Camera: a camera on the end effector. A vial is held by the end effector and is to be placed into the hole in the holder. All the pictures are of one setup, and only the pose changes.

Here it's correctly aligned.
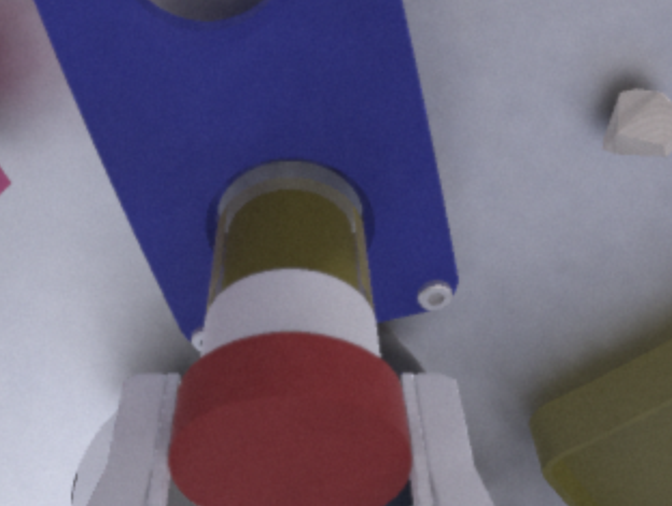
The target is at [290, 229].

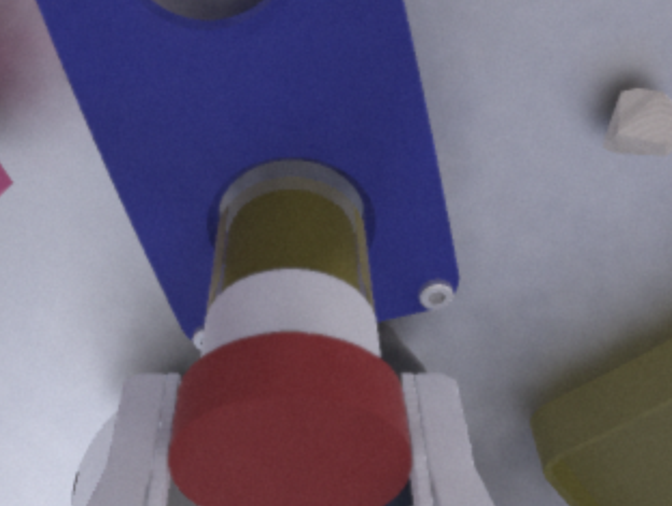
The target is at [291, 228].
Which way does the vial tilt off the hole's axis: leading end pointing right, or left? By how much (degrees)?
0.1 degrees right
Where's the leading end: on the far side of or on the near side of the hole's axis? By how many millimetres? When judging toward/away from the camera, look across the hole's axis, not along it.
0.1 mm to the far side
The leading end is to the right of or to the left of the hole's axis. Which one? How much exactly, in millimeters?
0.1 mm left
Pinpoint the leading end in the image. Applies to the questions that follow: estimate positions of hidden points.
[291, 234]
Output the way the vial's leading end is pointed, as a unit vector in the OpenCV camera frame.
[0.00, -0.43, 0.90]
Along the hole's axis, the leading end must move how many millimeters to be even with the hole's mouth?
1.9 mm

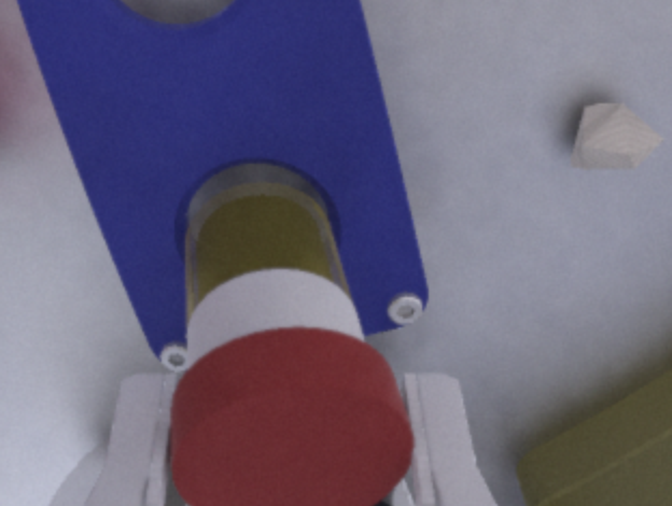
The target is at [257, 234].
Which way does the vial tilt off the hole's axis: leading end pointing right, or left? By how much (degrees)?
7.8 degrees left
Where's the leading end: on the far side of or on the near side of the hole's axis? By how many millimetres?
0.1 mm to the near side
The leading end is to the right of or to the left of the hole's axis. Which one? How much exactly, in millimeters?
0.2 mm right
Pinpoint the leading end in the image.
[258, 241]
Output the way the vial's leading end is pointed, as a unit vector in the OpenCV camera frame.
[-0.13, -0.39, 0.91]
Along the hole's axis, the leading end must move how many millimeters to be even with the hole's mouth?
2.7 mm

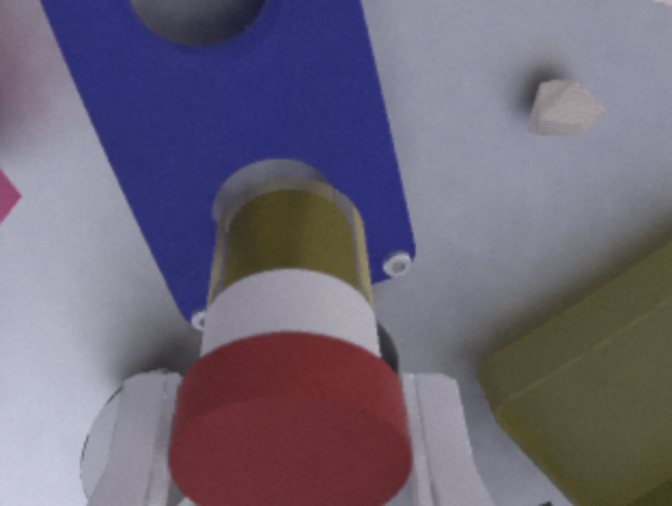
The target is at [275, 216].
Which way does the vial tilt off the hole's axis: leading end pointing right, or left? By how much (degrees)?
8.0 degrees right
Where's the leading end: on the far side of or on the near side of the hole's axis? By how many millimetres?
14.0 mm to the near side
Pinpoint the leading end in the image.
[290, 234]
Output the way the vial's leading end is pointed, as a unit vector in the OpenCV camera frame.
[0.00, -0.43, 0.90]
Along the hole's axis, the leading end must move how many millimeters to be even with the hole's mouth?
24.6 mm

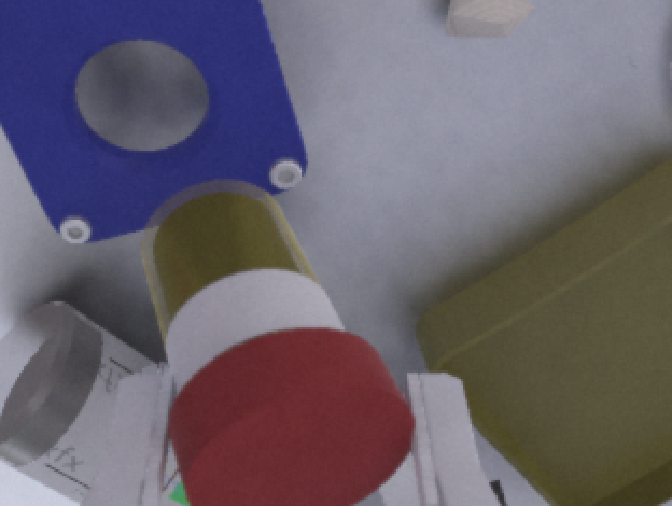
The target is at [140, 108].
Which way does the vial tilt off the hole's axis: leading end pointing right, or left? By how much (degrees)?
11.5 degrees left
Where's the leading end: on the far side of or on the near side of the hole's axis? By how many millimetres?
14.1 mm to the far side
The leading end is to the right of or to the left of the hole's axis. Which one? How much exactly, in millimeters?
15.2 mm right
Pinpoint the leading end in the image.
[213, 238]
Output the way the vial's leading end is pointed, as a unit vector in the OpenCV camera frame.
[-0.30, -0.42, 0.86]
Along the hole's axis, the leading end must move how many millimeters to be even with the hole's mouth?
23.7 mm

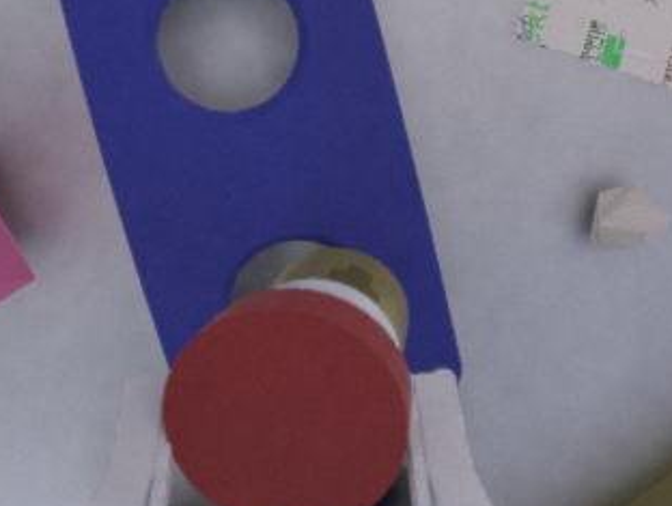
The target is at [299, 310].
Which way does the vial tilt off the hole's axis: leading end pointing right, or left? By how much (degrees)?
10.8 degrees right
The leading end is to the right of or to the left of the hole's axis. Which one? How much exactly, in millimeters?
7.6 mm right
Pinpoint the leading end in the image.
[338, 314]
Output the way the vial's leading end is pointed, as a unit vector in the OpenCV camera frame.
[0.20, 0.03, 0.98]
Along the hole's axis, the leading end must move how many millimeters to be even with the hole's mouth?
4.8 mm

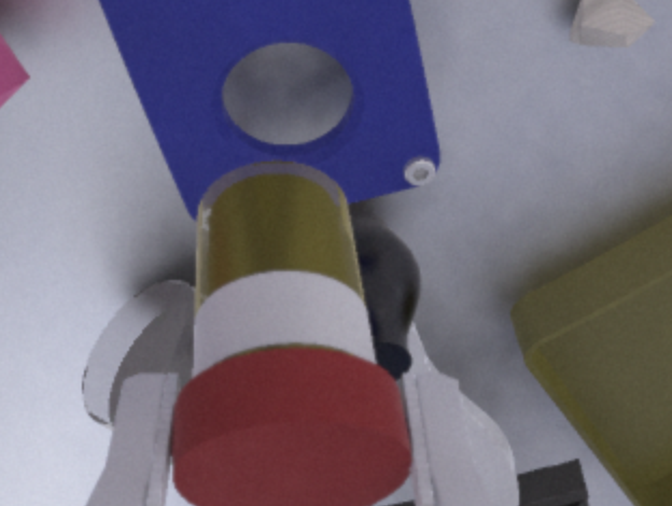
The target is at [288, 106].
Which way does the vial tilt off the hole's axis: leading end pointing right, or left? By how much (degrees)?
2.1 degrees left
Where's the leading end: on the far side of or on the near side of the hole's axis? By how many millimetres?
5.5 mm to the far side
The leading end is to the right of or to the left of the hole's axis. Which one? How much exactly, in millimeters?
3.7 mm left
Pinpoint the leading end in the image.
[272, 214]
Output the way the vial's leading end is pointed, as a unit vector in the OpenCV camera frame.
[-0.07, -0.55, 0.83]
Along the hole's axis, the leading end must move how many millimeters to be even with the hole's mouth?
28.3 mm
